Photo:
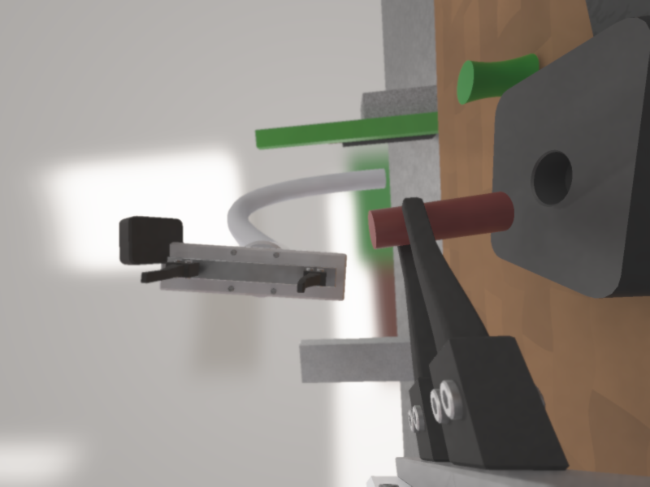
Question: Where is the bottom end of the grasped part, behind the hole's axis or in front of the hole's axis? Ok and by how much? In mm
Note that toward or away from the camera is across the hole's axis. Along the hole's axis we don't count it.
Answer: 5 mm behind
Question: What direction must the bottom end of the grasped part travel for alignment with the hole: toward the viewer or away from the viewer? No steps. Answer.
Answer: Toward
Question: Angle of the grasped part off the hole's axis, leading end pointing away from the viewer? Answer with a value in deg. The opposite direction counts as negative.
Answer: 4
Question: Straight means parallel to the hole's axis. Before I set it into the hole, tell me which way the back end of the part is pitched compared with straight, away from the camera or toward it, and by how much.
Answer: Toward the camera by 4°
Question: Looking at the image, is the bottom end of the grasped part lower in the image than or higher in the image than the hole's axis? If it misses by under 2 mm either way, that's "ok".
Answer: Lower
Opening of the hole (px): (549, 179)
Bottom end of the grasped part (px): (500, 211)
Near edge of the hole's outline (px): (570, 176)
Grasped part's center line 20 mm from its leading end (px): (441, 220)
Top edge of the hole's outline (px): (550, 152)
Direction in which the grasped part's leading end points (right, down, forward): [0.99, -0.14, -0.02]
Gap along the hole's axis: 11 mm
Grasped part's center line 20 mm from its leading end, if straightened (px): (439, 215)
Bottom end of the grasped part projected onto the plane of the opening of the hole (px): (536, 209)
